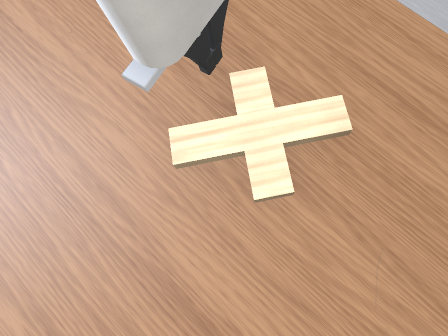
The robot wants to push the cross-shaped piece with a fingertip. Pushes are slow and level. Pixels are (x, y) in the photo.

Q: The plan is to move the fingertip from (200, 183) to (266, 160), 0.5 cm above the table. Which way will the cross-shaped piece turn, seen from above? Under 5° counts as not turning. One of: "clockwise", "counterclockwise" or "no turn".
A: counterclockwise
